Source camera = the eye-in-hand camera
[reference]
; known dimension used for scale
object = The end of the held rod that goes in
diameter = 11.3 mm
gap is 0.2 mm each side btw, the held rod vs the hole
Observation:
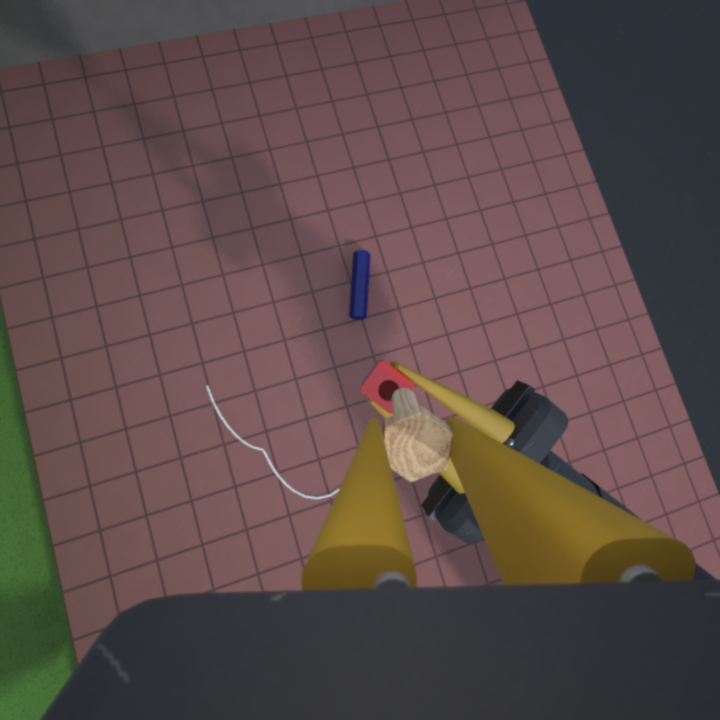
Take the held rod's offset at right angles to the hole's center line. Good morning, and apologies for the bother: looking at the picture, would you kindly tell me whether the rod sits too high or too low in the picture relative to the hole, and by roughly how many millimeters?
Too low, by 1.0 mm
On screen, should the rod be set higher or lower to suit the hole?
higher
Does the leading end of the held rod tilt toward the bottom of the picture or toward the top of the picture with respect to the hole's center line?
up
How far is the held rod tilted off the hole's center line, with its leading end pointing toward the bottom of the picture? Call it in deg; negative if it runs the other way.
-13
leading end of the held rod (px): (403, 398)
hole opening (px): (388, 390)
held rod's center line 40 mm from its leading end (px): (413, 437)
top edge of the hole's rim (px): (388, 380)
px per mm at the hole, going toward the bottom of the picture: 1.8
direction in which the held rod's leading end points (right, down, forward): [0.02, -0.26, 0.97]
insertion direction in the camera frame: [0.03, -0.03, 1.00]
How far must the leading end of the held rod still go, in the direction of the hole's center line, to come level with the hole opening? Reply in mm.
Can't tell exactly when looking along the axis: roughly 20 to 42 mm. A look from the side would settle it.
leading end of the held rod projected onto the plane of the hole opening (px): (399, 392)
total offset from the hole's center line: 5.9 mm
